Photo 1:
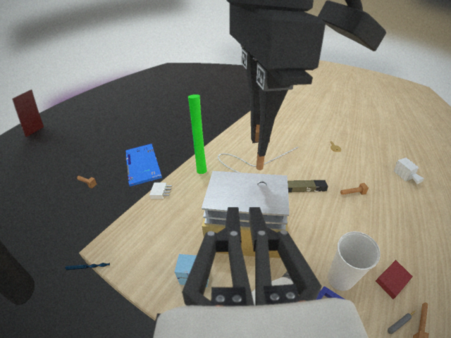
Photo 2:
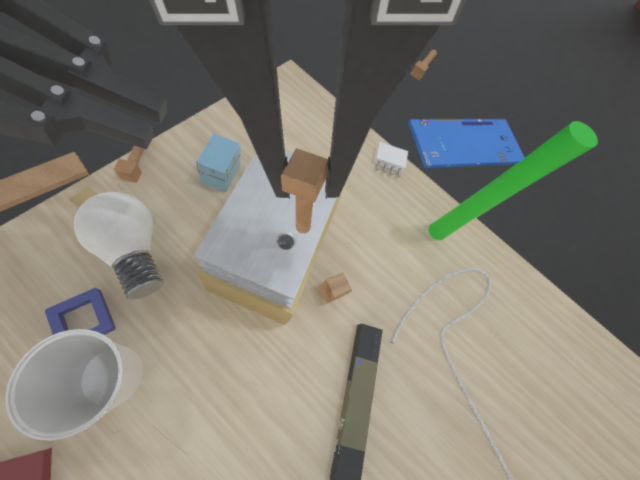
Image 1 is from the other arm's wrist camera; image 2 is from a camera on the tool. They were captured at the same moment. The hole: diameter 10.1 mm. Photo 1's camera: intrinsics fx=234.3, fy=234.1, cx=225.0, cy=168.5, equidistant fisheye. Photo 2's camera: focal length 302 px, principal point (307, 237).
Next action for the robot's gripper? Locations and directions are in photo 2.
Swing the grasped part's rear end 5 degrees right, pivoting on its tip. Shift the grasped part 8 mm left and 3 mm closer to the camera. Then slide it straight in.
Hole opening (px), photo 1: (262, 184)
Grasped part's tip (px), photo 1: (259, 168)
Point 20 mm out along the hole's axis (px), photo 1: (263, 170)
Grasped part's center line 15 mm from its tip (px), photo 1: (260, 158)
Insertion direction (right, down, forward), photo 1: [0.05, 0.77, 0.63]
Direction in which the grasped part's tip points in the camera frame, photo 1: [0.03, 0.71, 0.70]
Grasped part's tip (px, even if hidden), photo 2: (303, 227)
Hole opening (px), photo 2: (285, 241)
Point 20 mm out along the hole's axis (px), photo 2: (288, 226)
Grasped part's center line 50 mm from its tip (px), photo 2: (305, 174)
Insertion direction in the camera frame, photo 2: [-0.13, 0.40, 0.91]
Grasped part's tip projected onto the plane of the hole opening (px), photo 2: (299, 239)
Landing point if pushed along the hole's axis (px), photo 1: (258, 179)

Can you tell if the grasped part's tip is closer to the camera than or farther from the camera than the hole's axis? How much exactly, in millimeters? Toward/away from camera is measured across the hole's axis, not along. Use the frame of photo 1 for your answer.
Farther, 7 mm
